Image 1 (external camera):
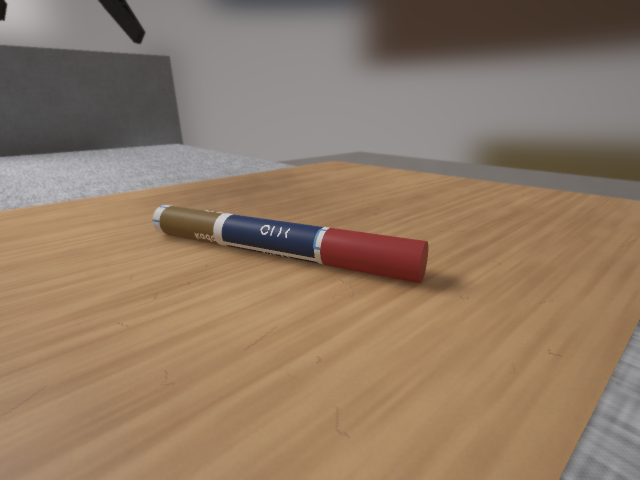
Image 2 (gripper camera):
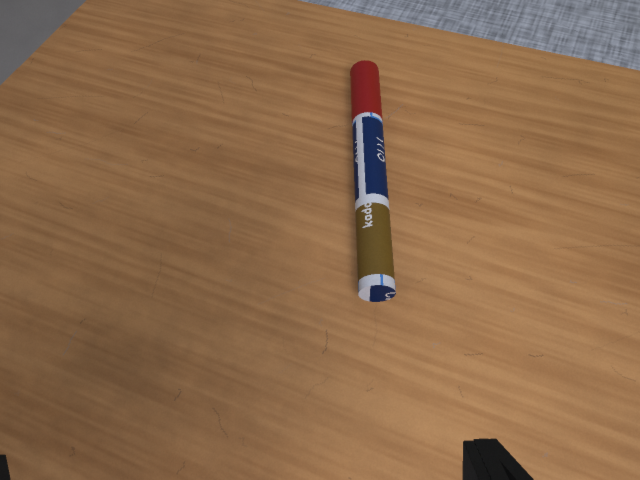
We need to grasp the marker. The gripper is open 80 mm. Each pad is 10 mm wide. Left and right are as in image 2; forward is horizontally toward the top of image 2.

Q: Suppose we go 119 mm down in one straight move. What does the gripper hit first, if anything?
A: The table
